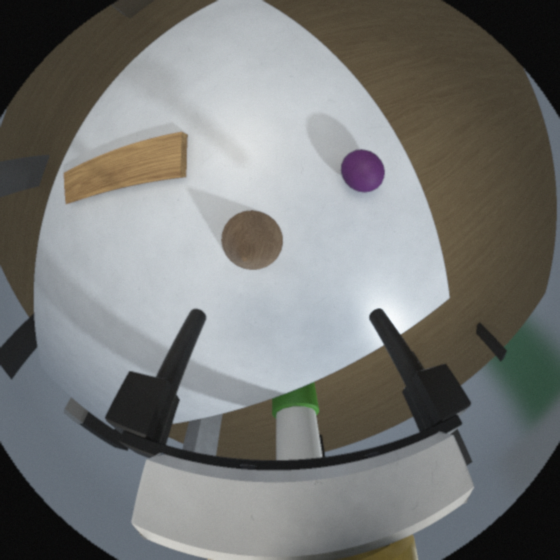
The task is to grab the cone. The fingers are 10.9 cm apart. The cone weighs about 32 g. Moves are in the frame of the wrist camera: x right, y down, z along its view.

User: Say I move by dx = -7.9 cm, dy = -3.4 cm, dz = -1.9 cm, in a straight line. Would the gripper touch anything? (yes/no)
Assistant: no
